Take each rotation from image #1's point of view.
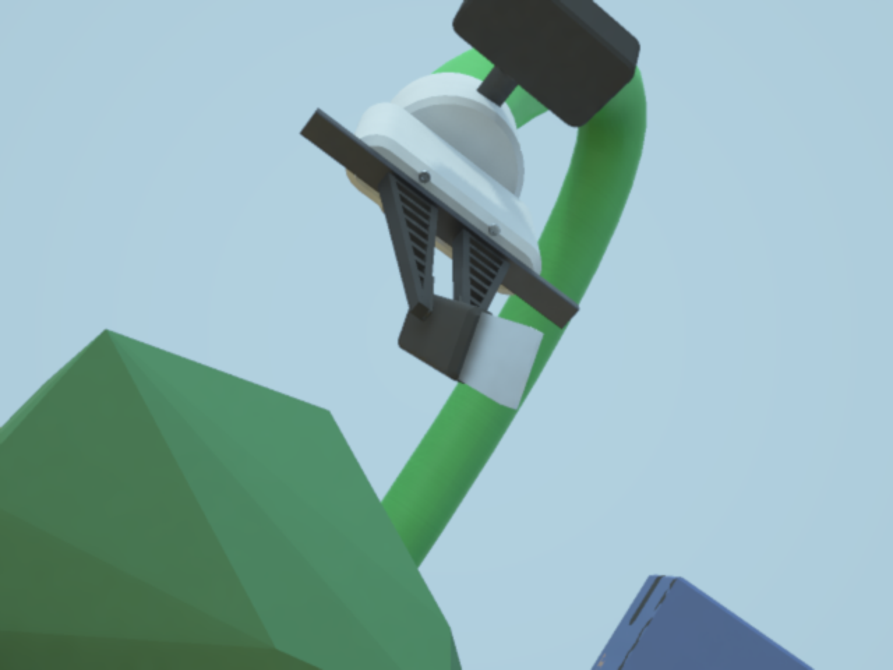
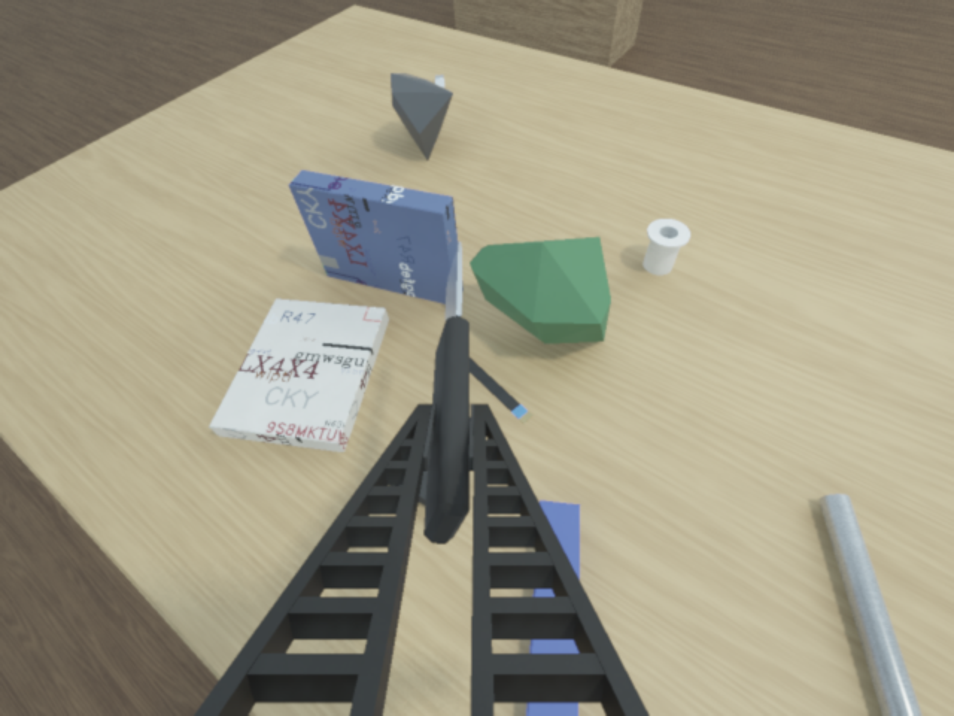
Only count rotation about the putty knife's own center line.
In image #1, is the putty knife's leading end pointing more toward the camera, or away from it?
Toward
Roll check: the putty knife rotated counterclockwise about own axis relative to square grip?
Yes
